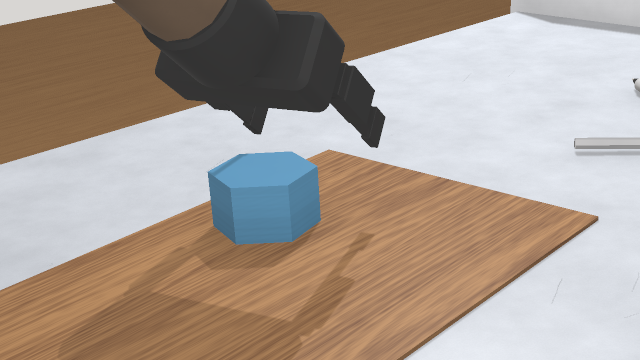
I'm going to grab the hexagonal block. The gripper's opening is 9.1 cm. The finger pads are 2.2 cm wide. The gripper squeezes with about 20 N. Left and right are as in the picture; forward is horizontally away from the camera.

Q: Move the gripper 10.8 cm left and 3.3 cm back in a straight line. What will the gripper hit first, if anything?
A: Nothing
